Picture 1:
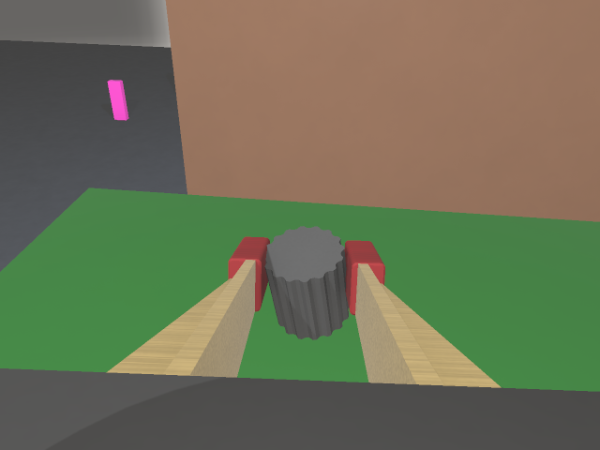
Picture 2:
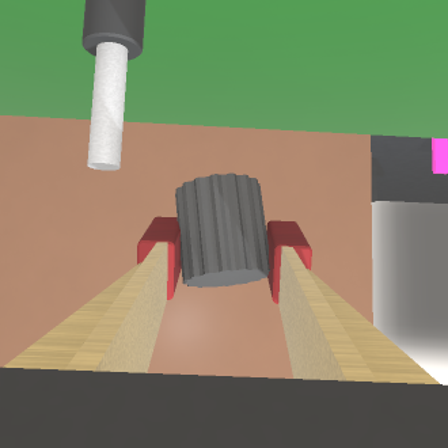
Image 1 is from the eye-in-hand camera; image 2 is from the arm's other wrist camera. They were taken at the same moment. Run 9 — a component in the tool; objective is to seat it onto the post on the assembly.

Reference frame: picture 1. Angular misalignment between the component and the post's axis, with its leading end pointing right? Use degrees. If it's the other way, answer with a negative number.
7
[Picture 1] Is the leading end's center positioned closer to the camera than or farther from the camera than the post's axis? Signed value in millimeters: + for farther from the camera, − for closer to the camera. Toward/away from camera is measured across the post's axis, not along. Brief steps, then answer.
Picture 1: leading end at (312, 309), post at (410, 339)
Picture 2: leading end at (217, 189), post at (103, 166)
Let g be the gap along the axis, d the offset away from picture 1's camera, and s the offset to the right in picture 1
s ≈ -28.8 mm
In picture 1 it looks 1.7 mm out along the axis: 0.73 g + 0.67 d + 0.09 s = 1.7
In picture 2 it looks 3.3 mm out along the axis: 0.97 g + 0.22 d + 0.02 s = 3.3
Solving: g = 3.4 mm, d = 2.7 mm
Answer: 2.7
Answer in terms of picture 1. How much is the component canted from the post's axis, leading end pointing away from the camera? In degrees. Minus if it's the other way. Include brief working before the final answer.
Leading end at (312, 309)
20 mm back along its center line: (304, 261)
If it were straight, that would be at (315, 254)
The difference has a component of 7.1 px closer to the camera
At about 2.15 px/mm, that's 7.1 / 2.15 = 3.3 mm
Its rear end leans asin(3.3 / 20) = 9° that way, so its leading end points farther from the camera
Answer: 9
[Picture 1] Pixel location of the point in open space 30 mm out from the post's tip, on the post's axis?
(426, 252)
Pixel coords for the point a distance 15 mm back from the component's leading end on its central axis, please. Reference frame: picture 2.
(223, 245)
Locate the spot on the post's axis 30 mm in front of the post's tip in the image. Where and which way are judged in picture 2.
(94, 290)
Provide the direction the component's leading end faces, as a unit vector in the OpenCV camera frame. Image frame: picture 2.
[-0.10, -0.95, 0.31]
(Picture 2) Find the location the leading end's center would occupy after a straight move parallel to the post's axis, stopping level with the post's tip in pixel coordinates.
(218, 177)
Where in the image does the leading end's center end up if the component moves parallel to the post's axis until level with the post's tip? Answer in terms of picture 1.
(312, 318)
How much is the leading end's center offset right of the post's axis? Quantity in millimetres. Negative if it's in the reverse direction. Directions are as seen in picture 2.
28.7
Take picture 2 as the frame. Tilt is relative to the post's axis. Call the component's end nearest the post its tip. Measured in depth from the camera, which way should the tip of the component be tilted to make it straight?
Toward the camera
